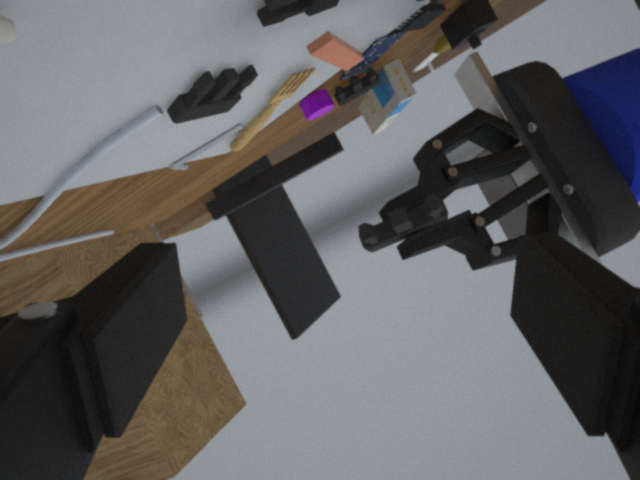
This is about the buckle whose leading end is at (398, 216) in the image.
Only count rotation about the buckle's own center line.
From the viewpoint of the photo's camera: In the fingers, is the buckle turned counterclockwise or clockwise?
Clockwise
